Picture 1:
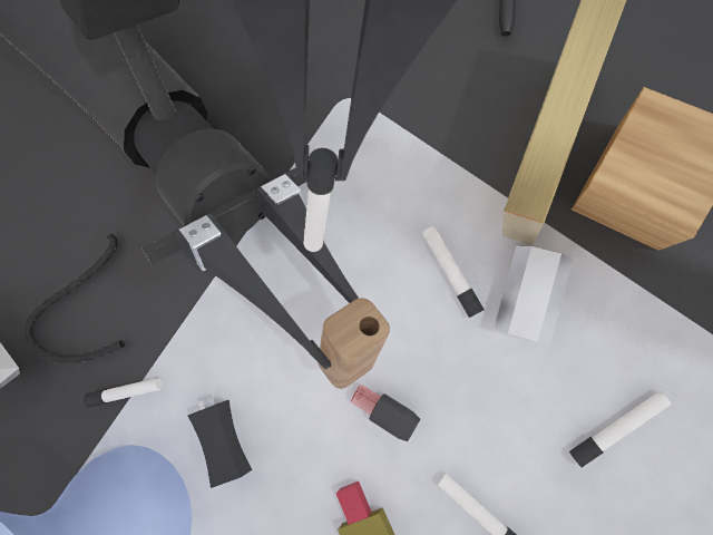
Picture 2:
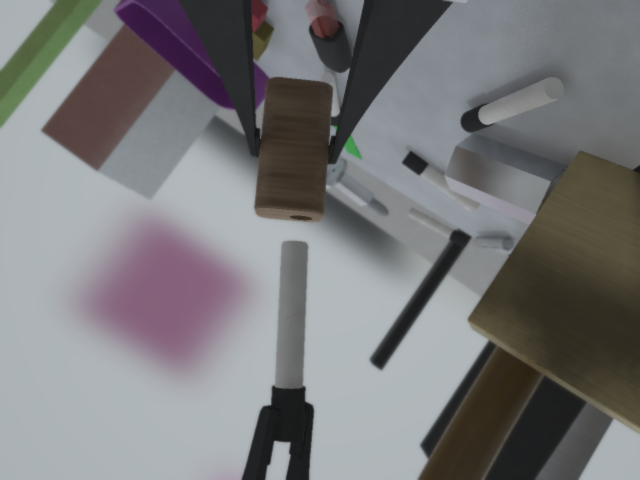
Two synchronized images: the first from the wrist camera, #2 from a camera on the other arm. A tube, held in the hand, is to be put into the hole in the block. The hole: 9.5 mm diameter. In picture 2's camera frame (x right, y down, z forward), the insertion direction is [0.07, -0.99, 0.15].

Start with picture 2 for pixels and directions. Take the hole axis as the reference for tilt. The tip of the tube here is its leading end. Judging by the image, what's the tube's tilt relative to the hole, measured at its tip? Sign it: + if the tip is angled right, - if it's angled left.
-2°

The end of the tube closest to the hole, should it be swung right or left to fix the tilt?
It should be swung right.

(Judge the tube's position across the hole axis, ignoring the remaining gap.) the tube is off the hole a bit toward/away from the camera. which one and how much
toward, 42 mm

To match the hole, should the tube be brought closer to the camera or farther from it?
Farther

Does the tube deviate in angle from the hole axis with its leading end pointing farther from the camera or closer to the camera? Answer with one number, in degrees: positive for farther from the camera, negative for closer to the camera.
1
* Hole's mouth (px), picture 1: (369, 326)
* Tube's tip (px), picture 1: (313, 244)
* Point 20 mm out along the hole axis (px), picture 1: (375, 309)
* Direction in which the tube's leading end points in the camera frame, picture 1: [-0.13, 0.48, 0.87]
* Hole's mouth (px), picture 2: (301, 217)
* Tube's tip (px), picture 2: (294, 242)
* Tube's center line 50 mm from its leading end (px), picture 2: (288, 406)
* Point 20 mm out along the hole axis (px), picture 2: (297, 266)
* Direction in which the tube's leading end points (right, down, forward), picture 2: [0.03, -0.99, 0.16]
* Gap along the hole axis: 16 mm
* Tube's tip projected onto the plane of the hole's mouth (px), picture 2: (299, 192)
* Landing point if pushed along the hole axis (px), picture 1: (311, 260)
